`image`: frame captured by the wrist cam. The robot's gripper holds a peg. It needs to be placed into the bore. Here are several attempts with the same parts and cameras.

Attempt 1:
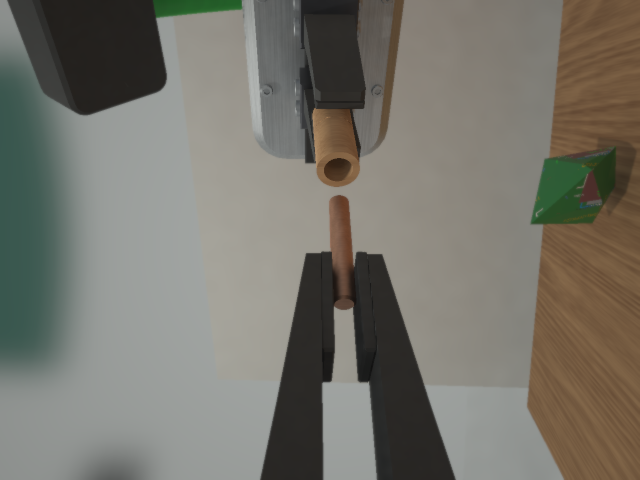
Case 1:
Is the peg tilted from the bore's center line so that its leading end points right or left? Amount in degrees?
2 degrees right
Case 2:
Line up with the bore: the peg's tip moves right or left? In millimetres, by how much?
0.8 mm right
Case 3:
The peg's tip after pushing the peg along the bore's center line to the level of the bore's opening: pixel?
[337, 193]

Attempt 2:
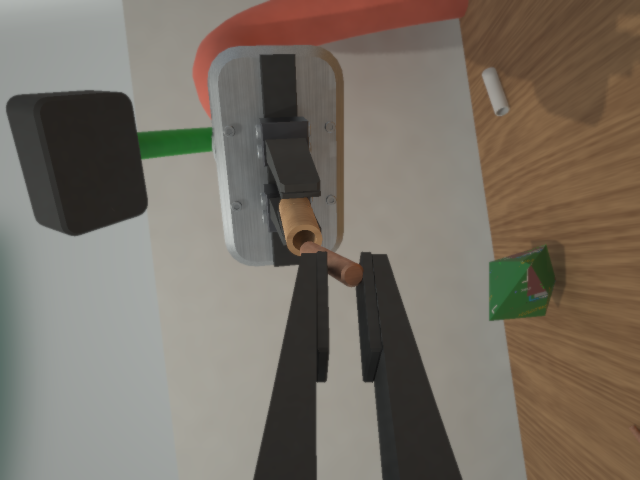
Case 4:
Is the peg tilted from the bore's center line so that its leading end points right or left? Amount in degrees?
13 degrees left
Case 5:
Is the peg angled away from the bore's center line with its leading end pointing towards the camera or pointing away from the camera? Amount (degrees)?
17 degrees away
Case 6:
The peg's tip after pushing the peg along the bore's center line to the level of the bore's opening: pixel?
[302, 229]

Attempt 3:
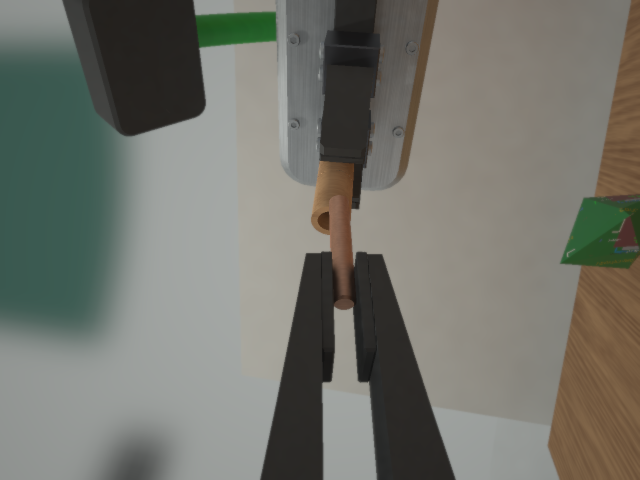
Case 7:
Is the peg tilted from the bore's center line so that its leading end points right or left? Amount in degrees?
6 degrees left
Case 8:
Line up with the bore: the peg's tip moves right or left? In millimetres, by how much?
1.5 mm left
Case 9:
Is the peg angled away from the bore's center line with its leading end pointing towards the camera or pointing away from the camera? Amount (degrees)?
0 degrees
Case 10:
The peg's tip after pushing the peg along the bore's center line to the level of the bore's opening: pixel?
[339, 198]

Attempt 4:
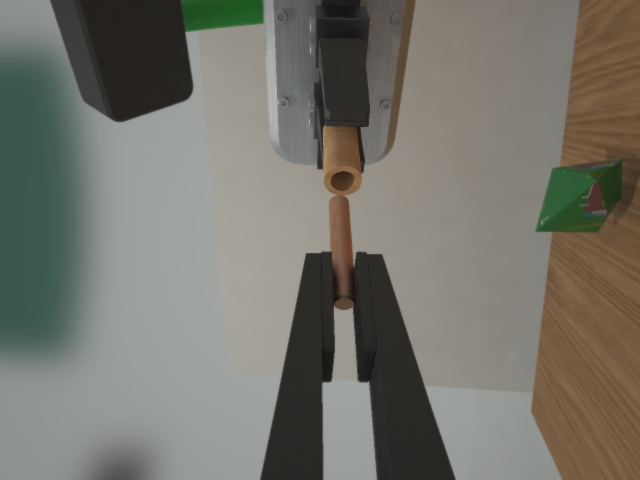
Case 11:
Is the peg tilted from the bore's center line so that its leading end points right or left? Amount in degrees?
0 degrees
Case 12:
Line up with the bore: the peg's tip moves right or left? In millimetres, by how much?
1.4 mm right
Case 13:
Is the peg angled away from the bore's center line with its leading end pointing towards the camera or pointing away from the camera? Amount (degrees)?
0 degrees
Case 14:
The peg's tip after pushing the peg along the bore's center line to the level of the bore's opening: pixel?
[337, 169]

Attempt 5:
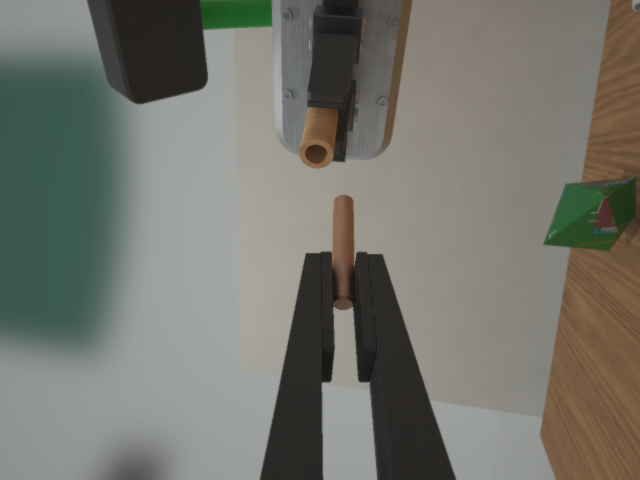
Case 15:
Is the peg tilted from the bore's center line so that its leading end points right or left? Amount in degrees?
3 degrees left
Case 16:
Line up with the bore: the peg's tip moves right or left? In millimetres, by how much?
8.8 mm left
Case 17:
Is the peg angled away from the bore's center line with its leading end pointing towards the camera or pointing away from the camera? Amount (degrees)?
2 degrees towards
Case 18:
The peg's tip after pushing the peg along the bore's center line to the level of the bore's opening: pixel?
[348, 137]

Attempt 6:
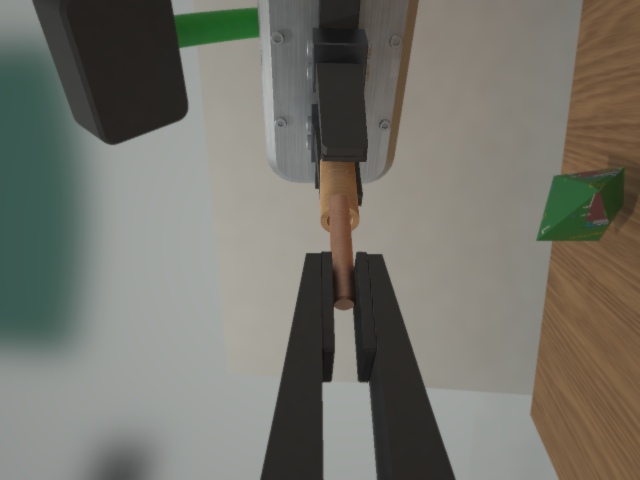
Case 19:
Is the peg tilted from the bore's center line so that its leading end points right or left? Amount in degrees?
0 degrees
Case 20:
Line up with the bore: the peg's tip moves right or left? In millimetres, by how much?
0.0 mm
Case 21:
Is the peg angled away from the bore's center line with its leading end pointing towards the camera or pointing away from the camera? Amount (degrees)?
0 degrees
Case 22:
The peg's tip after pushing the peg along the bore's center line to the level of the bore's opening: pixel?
[338, 193]

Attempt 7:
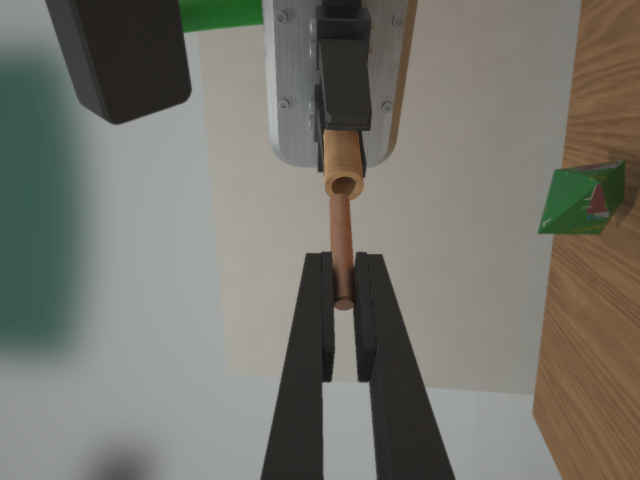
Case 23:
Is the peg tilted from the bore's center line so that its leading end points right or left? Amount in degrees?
0 degrees
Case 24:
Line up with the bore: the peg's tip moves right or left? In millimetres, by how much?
1.4 mm right
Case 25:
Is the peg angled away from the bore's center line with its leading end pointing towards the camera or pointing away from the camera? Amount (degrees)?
2 degrees towards
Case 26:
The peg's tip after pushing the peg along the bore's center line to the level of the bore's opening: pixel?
[338, 175]

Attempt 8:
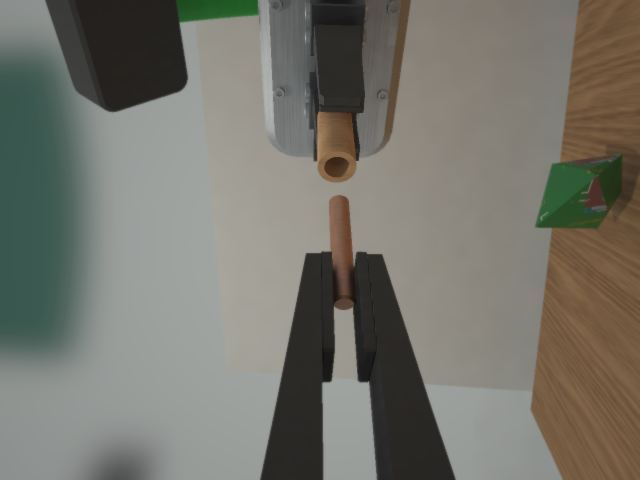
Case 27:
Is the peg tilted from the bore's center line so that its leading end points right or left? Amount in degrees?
0 degrees
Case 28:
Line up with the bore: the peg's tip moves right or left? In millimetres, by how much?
0.0 mm
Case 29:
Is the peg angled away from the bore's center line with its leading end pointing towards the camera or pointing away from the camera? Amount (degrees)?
0 degrees
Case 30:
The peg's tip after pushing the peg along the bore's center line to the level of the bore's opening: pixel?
[337, 167]
